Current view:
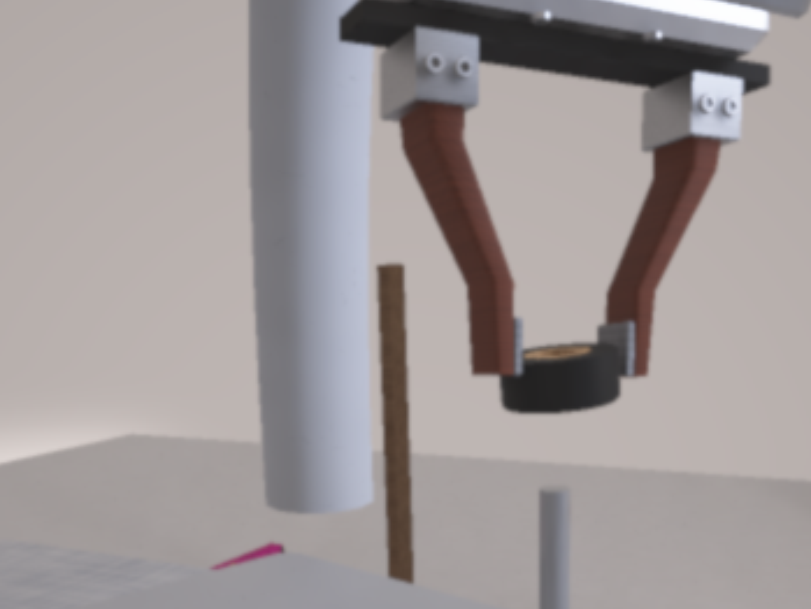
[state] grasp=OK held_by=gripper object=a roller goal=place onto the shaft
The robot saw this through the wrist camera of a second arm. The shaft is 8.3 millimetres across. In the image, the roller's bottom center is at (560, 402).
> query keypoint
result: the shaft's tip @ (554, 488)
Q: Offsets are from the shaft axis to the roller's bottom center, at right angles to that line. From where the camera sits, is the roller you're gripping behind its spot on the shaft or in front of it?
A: Behind

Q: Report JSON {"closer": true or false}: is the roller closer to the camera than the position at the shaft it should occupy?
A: {"closer": false}

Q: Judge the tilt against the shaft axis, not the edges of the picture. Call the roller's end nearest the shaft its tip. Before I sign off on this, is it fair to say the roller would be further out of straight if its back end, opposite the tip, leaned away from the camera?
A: No

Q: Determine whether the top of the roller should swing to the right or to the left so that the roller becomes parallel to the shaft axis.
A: Right

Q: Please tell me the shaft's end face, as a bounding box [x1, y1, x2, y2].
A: [539, 485, 570, 491]

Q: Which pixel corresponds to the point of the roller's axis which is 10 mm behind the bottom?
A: (558, 366)

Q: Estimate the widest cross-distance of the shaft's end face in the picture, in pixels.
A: 31

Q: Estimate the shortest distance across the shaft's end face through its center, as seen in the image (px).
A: 7

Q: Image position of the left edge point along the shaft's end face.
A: (539, 488)

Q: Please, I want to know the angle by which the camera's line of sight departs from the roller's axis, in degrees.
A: 79.3

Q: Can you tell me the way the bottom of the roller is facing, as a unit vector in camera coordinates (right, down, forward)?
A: [0.11, 0.95, 0.29]

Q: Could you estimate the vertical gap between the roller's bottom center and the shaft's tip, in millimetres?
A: 20.1

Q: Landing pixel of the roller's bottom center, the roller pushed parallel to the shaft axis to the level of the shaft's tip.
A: (560, 472)

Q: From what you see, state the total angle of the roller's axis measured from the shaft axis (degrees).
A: 5.3
